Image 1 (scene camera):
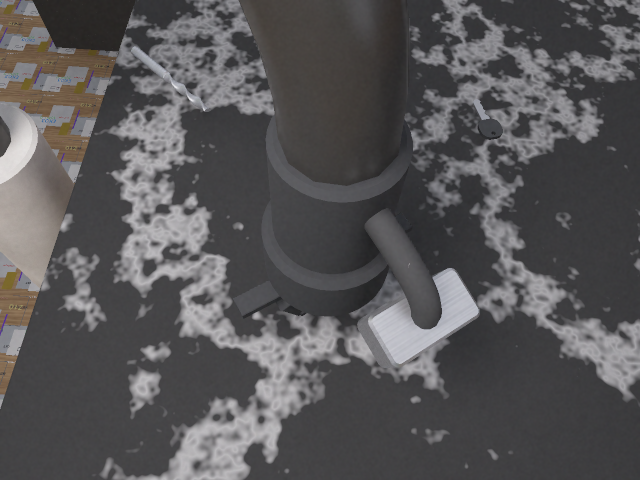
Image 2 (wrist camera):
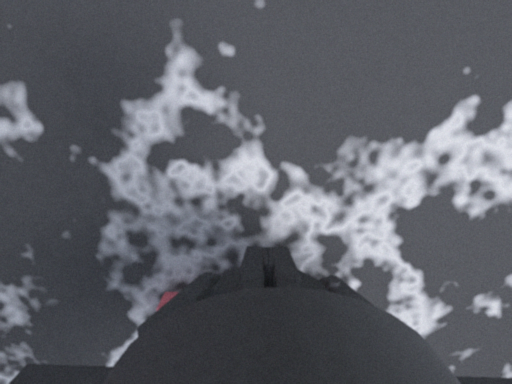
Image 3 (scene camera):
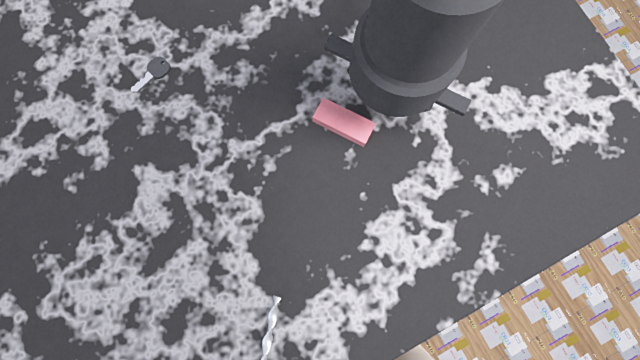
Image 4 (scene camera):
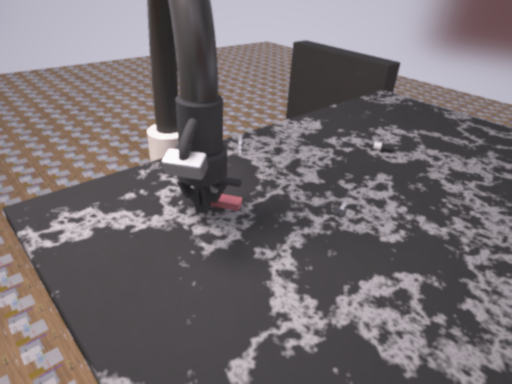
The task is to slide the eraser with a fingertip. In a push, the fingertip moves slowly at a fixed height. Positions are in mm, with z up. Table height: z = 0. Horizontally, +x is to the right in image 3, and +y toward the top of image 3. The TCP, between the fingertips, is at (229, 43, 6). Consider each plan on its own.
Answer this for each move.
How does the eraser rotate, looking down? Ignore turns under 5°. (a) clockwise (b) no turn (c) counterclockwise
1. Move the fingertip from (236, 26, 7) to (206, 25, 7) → a
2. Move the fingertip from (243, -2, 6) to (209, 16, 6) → b
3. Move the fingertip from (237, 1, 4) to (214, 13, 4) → b
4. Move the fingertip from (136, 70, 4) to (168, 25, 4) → c
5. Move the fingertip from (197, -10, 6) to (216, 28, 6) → c
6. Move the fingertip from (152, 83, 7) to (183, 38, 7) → c
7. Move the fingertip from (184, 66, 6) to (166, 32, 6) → c
